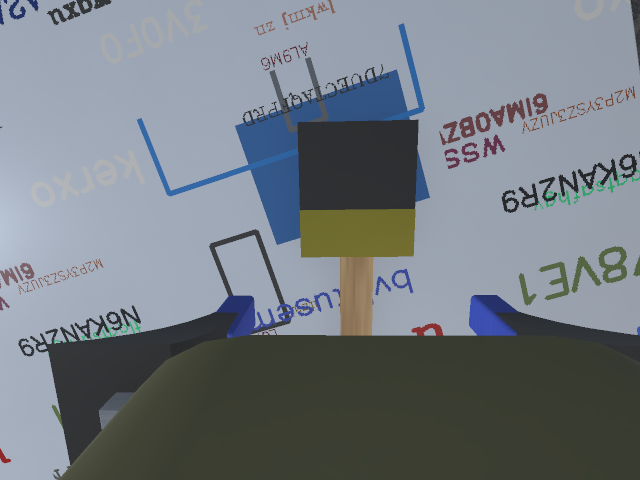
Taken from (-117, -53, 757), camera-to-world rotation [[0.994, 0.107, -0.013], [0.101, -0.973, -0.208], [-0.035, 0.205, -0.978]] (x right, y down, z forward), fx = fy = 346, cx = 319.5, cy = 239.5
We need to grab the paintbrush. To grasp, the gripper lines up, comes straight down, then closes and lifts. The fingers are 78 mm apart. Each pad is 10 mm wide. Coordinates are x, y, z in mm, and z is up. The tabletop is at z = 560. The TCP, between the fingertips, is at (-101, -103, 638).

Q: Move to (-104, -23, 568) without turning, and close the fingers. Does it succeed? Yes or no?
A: No
